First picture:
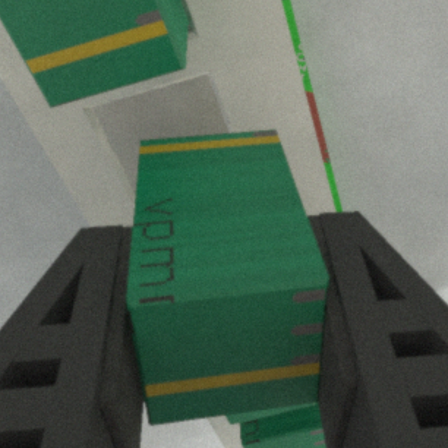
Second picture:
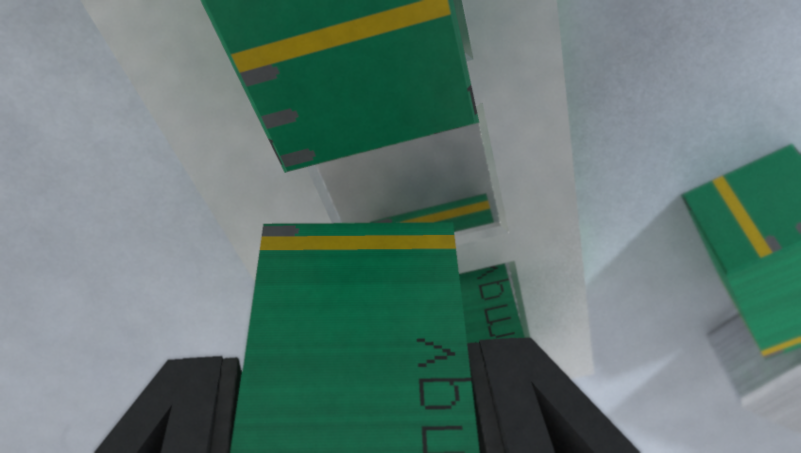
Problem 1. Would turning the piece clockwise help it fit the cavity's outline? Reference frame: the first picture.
No.
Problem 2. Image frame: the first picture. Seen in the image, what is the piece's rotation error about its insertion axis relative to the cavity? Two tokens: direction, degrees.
clockwise 15
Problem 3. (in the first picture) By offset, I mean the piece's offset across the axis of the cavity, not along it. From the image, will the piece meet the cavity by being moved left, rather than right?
Yes
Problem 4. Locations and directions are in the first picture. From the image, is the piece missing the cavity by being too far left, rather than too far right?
No
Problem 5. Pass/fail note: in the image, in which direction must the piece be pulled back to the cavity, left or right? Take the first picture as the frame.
Left
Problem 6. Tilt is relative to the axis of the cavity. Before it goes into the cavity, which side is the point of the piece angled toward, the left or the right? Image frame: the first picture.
It's angled toward the left.
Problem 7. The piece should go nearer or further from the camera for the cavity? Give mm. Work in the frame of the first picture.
Further, 1.0 mm.
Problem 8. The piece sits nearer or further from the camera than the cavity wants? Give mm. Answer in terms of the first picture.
Nearer, 1.0 mm.
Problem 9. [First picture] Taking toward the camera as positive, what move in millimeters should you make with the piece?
-1.0 mm
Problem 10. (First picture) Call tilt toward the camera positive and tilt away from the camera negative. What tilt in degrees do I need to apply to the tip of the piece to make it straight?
+3°
